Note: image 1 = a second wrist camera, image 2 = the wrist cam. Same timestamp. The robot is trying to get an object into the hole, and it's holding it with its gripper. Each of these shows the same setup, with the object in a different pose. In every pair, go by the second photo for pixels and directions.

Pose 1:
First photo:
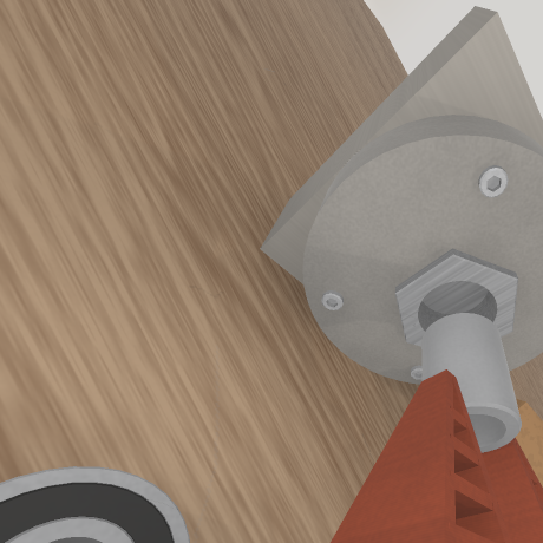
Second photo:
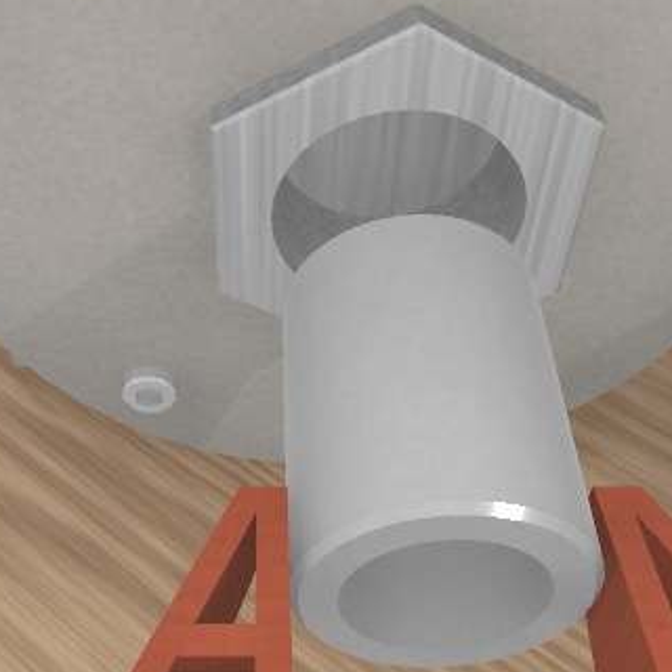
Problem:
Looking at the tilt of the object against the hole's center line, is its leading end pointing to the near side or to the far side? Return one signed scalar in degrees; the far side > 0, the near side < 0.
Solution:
0

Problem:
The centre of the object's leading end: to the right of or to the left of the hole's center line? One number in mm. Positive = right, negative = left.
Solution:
0
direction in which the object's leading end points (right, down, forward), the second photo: [0.01, -0.74, 0.67]

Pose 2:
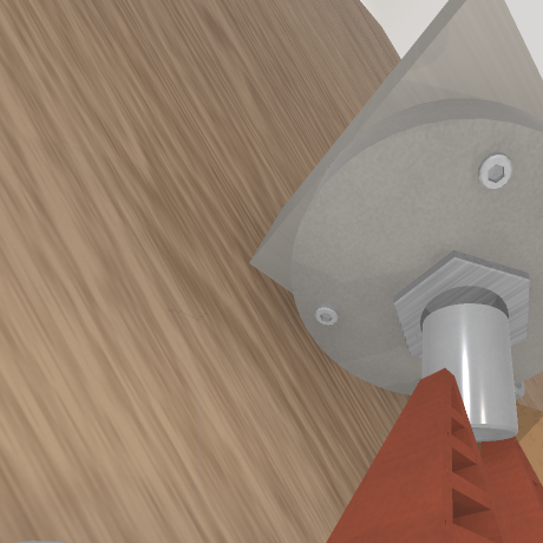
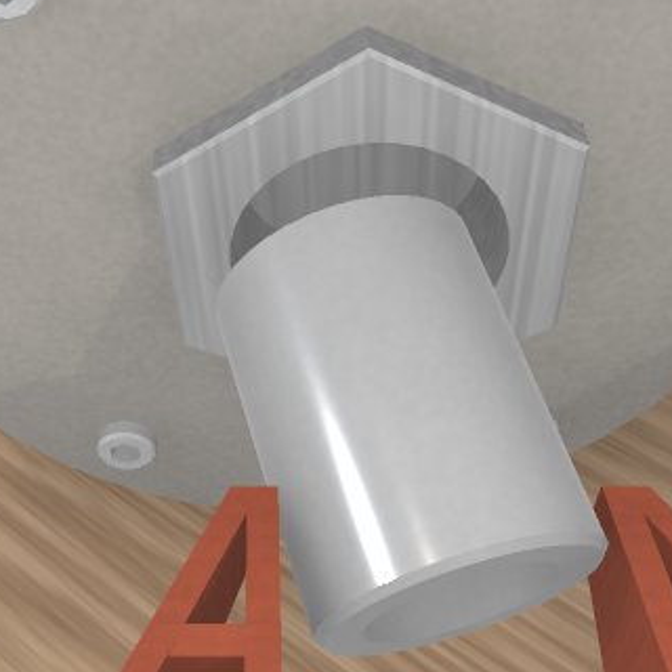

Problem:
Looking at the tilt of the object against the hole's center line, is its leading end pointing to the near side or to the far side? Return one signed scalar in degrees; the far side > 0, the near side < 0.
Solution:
-16

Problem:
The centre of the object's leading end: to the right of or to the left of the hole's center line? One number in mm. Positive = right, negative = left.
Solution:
-2

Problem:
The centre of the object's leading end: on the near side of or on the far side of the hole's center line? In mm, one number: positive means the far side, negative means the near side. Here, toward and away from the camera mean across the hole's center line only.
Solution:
-2
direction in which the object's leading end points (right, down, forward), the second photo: [-0.26, -0.85, 0.46]

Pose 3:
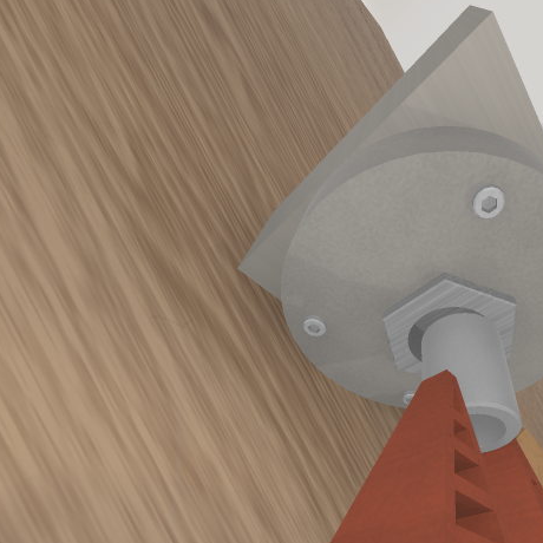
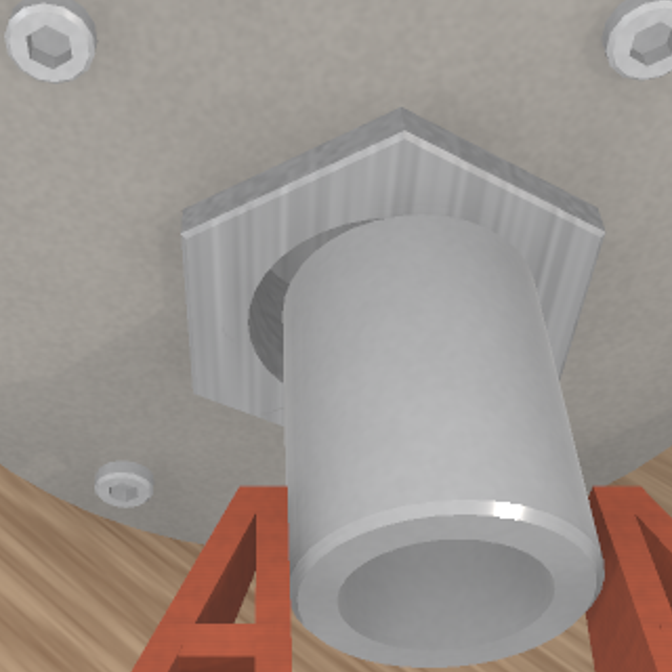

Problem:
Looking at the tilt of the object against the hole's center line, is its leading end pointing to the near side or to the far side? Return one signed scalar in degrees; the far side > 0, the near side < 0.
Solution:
0

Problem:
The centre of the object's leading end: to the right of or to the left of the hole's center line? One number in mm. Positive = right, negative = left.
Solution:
2

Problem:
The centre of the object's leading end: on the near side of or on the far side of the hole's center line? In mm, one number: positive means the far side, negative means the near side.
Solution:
-2
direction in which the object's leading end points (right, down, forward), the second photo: [0.01, -0.74, 0.67]

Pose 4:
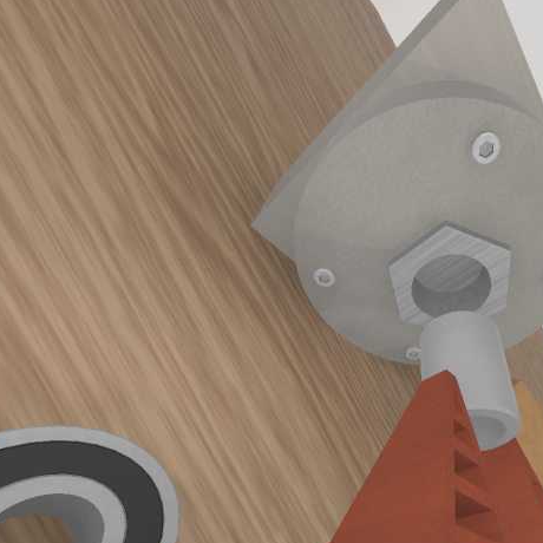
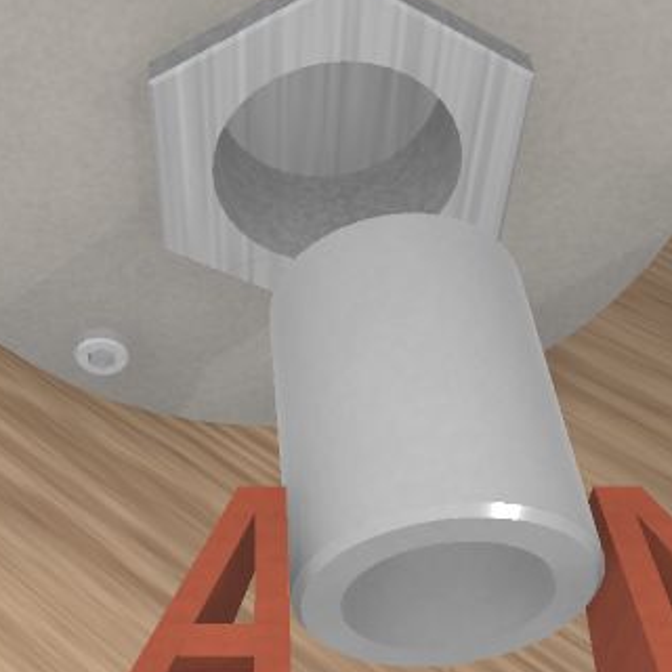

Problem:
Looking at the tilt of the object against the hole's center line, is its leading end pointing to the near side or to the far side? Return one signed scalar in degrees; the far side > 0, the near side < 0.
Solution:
-1

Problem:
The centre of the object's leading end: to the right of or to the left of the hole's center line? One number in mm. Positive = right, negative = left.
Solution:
3

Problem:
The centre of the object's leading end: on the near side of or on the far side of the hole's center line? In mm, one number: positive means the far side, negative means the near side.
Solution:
2
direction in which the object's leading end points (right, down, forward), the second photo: [-0.04, -0.75, 0.66]
